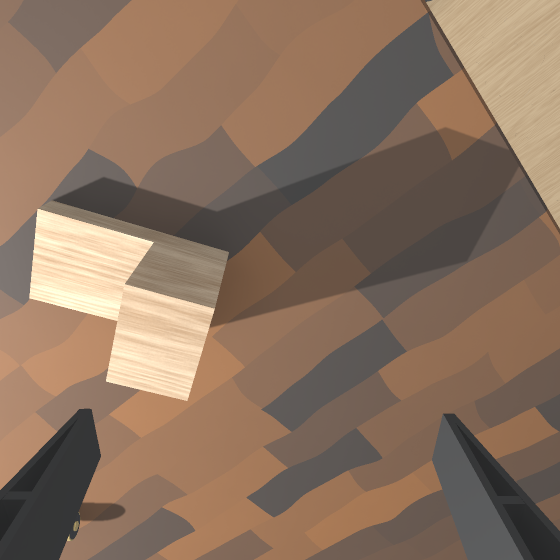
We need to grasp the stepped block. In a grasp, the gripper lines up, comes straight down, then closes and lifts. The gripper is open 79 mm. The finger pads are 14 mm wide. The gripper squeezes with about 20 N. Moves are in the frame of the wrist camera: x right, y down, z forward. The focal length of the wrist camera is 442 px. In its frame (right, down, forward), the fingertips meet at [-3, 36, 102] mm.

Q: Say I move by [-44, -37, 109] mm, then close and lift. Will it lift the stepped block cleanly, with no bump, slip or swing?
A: Yes

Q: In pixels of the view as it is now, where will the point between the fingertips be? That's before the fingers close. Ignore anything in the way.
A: [183, 277]
